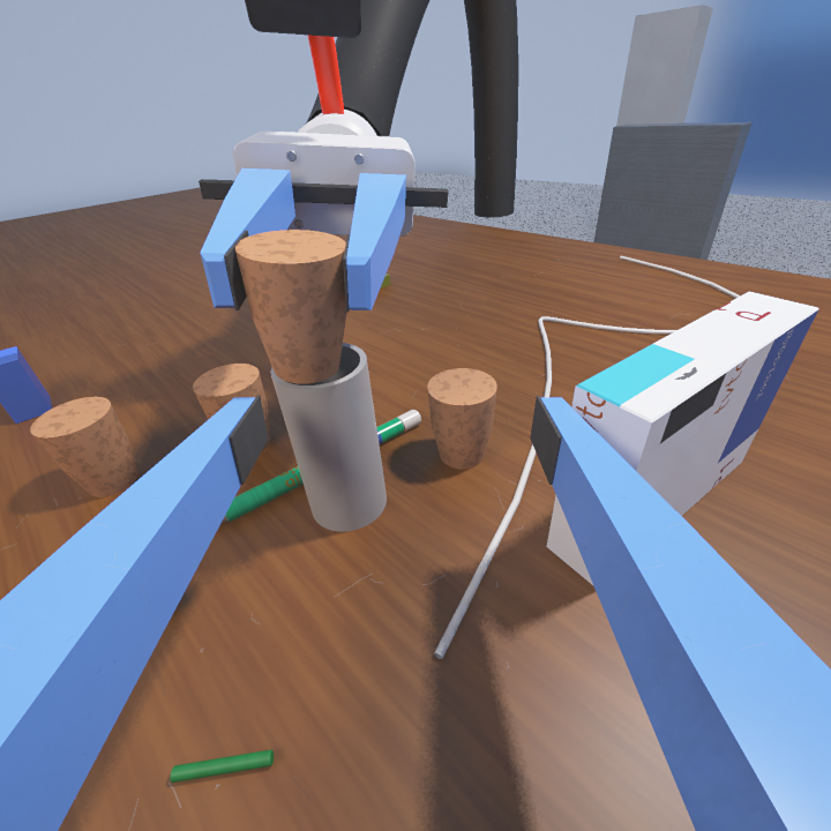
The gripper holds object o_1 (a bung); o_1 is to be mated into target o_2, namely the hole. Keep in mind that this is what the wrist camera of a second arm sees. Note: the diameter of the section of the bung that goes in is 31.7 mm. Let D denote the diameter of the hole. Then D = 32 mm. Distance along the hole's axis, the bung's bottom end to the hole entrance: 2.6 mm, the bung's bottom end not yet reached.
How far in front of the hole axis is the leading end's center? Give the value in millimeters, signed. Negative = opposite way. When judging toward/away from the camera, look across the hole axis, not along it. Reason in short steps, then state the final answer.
Leading end at (306, 365), hole at (319, 363)
Gap along the axis ≈ 2.6 mm
Pushed straight in, it lands at (308, 371)
Its miss has a component of 6.1 px toward the viewer
Scale that way ≈ 1.24 px/mm
Offset = 6.1 / 1.24 = 4.9 mm
Final answer: 4.9

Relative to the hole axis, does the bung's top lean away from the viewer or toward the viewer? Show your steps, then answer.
Leading end at (306, 365)
30 mm back along its center line: (297, 288)
If it were straight, that would be at (288, 287)
The difference has a component of 1.9 px toward the viewer
At about 0.98 px/mm, that's 1.9 / 0.98 = 1.9 mm
Its top leans asin(1.9 / 30) = 4° that way, so its leading end points away from the viewer
Final answer: toward
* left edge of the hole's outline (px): (277, 371)
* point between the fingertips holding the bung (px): (289, 285)
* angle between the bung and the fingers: 90 degrees
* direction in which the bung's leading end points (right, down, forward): [-0.05, 0.79, 0.61]
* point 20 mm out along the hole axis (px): (308, 315)
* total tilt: 7 degrees
